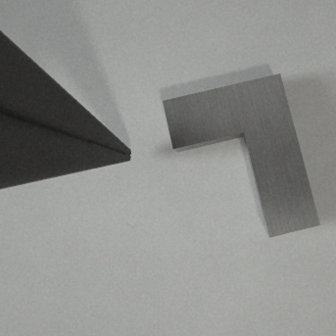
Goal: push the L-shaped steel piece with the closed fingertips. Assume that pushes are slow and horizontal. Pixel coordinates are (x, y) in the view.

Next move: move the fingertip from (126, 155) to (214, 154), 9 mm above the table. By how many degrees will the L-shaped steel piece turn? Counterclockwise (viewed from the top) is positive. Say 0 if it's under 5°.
0
